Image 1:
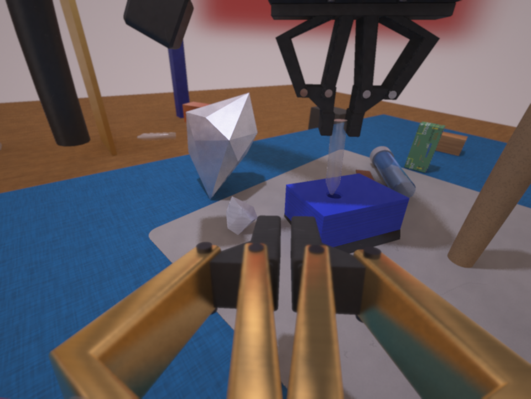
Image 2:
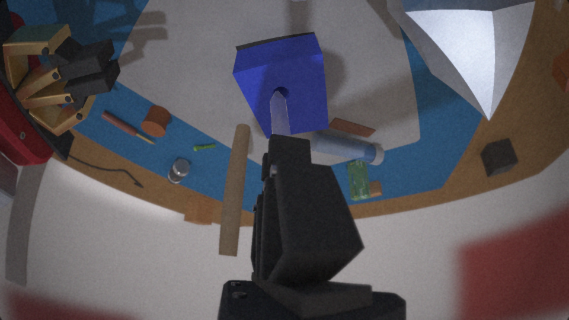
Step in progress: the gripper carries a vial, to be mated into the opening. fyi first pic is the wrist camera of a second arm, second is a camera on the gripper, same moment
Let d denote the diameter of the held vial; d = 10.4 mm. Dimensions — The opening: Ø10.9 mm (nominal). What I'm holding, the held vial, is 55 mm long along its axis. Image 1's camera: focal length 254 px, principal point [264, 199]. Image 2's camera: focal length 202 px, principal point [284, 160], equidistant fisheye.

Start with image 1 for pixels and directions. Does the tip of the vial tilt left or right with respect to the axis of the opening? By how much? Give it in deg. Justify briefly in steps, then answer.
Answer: Tip at [331, 194]
50 mm back along its center line: [338, 127]
If it were straight, that would be at [341, 128]
The difference has a component of 2.5 px left
At about 1.51 px/mm, that's 2.5 / 1.51 = 1.7 mm
Its back end leans asin(1.7 / 50) = 2° that way, so its tip points right
So: Right, 2 degrees

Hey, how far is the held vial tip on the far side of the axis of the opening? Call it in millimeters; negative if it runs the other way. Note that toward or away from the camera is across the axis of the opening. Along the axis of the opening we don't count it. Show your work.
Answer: Image 1: tip at [331, 194], opening at [334, 194]
Image 2: tip at [277, 92], opening at [280, 93]
Let g be the gap along the axis, d the offset away from image 1's camera, and s the offset to the right in image 1
s ≈ -2.2 mm
In image 1 it looks 0.4 mm out along the axis: 0.91 g + 0.41 d = 0.4
In image 2 it looks -2.6 mm across the axis (right is positive): 0.88 d - 0.48 s = -2.6
Solving: g = 2.3 mm, d = -4.2 mm
So: -4.2
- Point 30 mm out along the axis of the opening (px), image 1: [339, 158]
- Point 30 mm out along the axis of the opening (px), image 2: [283, 127]
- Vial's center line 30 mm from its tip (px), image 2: [280, 125]
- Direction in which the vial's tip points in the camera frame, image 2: [-0.09, -0.87, 0.49]
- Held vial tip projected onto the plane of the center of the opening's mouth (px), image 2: [276, 89]
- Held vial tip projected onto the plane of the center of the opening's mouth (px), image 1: [331, 196]

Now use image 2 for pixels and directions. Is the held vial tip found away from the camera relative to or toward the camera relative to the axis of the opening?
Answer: Toward

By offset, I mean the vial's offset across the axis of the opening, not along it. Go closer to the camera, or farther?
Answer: Farther.
